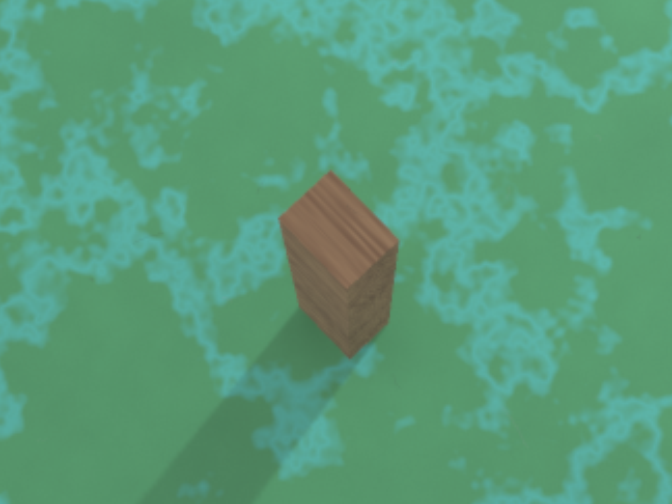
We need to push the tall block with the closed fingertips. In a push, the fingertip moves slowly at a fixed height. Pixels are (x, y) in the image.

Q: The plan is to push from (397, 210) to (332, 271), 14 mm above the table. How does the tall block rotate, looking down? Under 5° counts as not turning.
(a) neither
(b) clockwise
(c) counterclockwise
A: c
